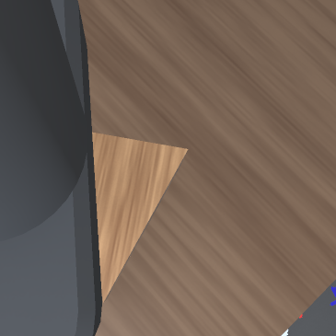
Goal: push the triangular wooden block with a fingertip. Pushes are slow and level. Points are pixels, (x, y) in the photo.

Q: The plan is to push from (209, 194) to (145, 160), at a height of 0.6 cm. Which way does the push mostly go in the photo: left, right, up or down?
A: left

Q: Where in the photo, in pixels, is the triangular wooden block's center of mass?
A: (125, 196)

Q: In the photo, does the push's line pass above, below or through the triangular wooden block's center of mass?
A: Above it

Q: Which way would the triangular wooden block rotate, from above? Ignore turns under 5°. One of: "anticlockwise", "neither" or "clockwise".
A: anticlockwise
